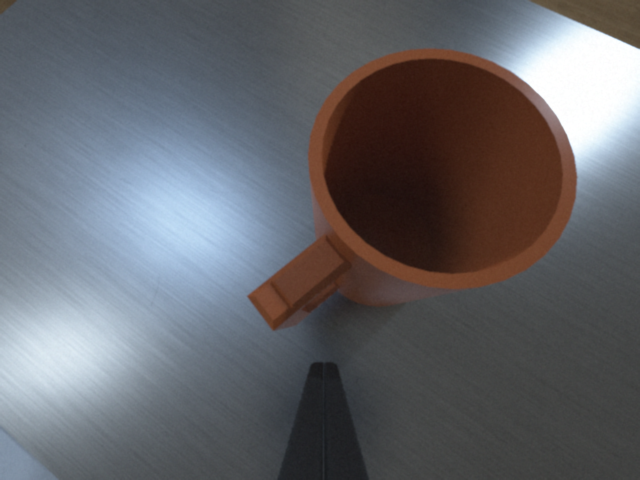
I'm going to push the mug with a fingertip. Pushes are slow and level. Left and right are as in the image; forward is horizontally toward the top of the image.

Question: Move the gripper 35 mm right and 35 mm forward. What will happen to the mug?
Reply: It slides, and turns counterclockwise by about 25° (seen from above).

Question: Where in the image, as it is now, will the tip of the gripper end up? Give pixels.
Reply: (430, 255)
